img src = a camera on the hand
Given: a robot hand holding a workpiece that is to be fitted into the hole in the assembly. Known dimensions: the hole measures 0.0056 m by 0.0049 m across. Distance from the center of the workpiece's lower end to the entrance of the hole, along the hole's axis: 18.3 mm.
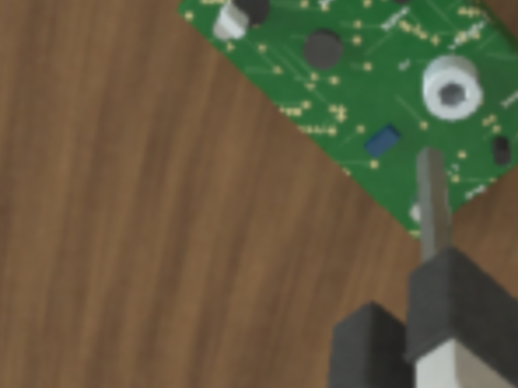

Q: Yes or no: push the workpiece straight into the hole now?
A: No. Move the workpiece 4.8 mm right and 4.0 mm towards the camera. Then slide it straight in.
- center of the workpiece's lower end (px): (430, 158)
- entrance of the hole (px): (452, 95)
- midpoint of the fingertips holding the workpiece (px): (455, 338)
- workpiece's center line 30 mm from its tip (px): (437, 246)
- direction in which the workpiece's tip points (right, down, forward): [-0.05, -0.61, 0.79]
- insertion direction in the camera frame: [-0.03, -0.61, 0.79]
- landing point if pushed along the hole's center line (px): (428, 115)
